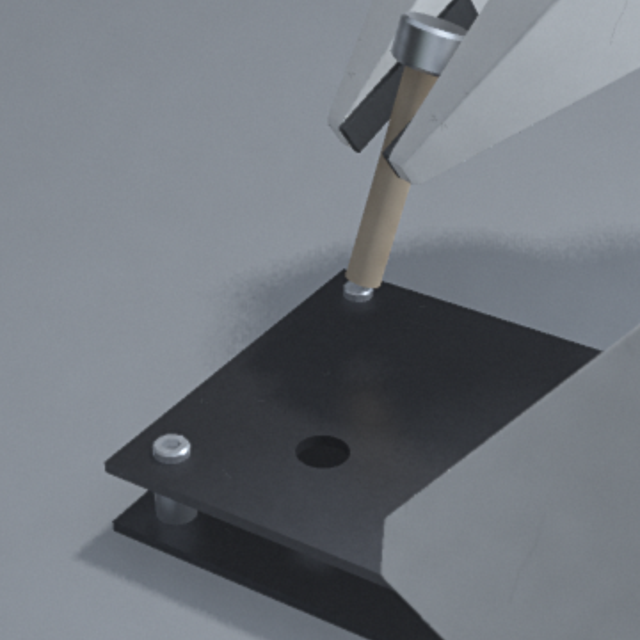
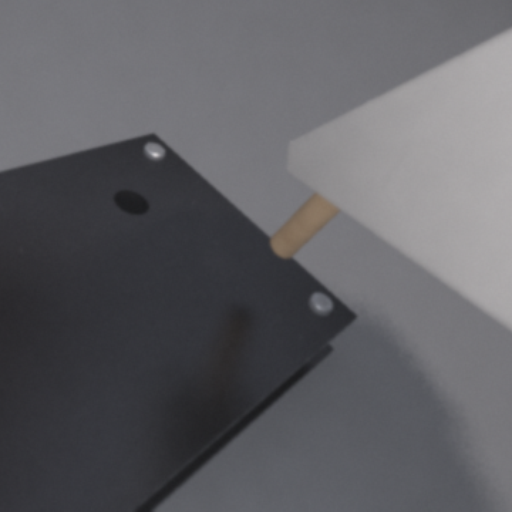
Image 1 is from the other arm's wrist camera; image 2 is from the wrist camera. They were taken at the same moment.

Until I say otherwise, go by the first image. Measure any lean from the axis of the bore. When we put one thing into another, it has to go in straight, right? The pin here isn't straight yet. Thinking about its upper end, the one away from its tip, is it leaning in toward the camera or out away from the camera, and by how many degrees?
Out away from the camera, 8 degrees.
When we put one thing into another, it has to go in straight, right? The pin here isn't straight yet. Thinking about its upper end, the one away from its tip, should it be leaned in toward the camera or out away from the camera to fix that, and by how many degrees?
In toward the camera, 8 degrees.
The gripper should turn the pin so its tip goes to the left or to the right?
So the tip goes to the right.
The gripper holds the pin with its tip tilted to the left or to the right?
The tip is tilted to the left.
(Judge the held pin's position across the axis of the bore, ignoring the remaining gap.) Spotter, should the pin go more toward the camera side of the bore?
Yes
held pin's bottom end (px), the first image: (362, 279)
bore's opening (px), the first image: (322, 451)
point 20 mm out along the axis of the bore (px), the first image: (325, 305)
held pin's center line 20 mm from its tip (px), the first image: (406, 132)
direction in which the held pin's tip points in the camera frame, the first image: [-0.30, 0.81, 0.51]
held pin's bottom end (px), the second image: (282, 245)
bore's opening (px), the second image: (131, 202)
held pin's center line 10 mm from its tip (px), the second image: (314, 214)
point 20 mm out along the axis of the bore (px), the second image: (170, 112)
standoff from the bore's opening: 8.6 mm
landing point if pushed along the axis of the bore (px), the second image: (261, 280)
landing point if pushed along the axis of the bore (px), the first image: (360, 335)
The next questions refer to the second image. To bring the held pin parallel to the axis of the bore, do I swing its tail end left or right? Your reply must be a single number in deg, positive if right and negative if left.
-8
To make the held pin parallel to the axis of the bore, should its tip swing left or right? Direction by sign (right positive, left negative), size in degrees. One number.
8
